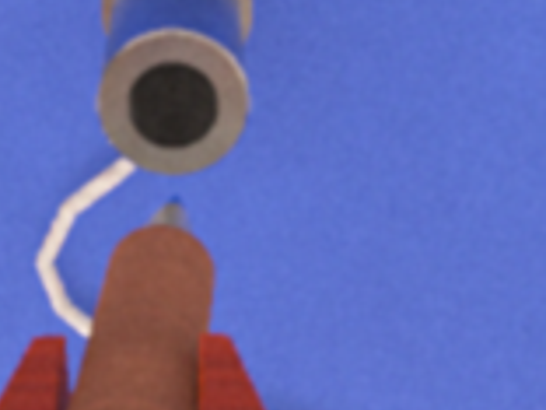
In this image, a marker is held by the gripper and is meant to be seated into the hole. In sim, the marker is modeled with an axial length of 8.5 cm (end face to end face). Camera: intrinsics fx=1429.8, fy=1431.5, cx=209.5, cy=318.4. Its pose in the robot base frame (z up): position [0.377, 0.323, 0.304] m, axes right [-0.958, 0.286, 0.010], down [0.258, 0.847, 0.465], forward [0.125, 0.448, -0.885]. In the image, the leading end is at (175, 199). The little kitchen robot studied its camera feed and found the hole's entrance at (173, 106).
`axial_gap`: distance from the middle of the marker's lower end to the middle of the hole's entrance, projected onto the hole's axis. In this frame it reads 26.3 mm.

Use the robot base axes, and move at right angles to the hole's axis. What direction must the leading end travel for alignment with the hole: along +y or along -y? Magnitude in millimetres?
-y, 2.1 mm

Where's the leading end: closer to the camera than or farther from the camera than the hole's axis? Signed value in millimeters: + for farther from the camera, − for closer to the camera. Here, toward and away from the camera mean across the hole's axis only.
2.0

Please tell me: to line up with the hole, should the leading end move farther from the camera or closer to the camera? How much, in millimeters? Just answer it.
closer, 2.0 mm

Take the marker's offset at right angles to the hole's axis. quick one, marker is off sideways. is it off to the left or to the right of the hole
to the right

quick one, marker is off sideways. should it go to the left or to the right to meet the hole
to the left

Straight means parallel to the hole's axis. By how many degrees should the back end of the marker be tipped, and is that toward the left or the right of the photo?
4°, toward the right.

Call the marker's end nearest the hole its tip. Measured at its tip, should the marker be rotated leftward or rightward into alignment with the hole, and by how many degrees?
Leftward, 4°

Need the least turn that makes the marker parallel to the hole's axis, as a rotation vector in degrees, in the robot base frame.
[-1, -3, 0]

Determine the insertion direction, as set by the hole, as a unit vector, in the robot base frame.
[0.00, 0.00, -1.00]

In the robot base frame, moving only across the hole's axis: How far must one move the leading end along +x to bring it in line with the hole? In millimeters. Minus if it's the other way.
0.0

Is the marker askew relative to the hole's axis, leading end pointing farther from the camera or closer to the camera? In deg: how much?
0°

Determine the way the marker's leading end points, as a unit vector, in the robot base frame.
[-0.06, 0.02, -1.00]
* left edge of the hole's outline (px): (126, 104)
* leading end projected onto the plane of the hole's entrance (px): (178, 120)
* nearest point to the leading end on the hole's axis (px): (170, 183)
